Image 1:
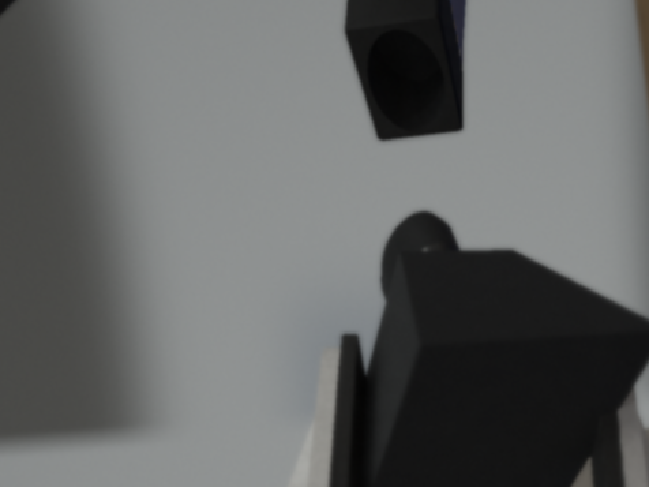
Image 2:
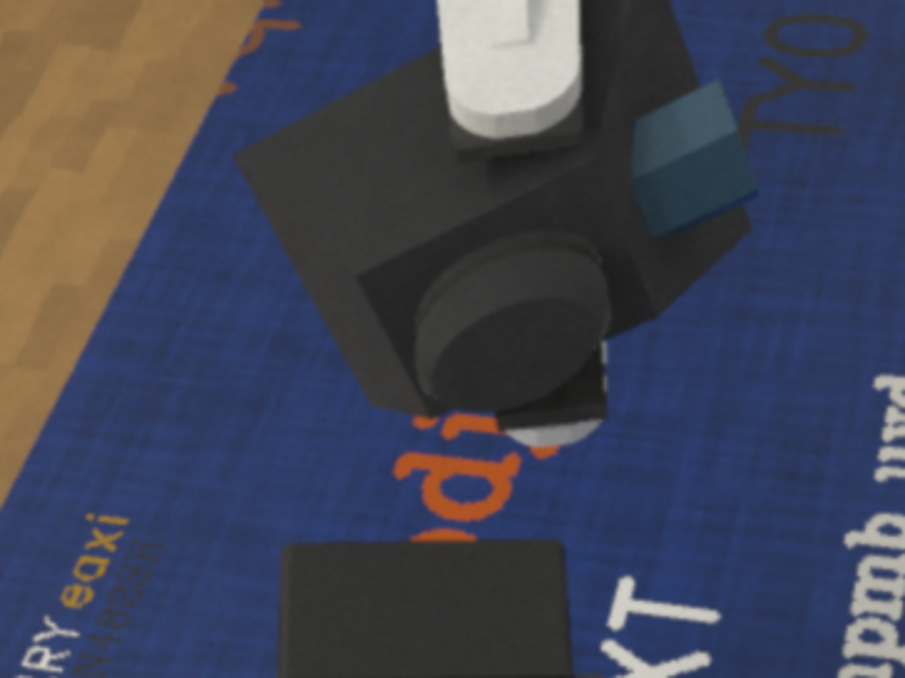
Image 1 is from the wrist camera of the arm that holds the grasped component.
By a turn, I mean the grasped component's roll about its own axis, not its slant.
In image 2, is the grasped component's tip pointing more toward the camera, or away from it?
toward
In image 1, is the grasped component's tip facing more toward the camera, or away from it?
away
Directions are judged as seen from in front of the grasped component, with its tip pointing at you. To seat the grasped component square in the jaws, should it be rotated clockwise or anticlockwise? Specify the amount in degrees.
17 degrees clockwise
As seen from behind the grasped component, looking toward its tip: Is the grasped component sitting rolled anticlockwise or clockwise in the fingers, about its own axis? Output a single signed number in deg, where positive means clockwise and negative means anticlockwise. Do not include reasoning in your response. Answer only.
17
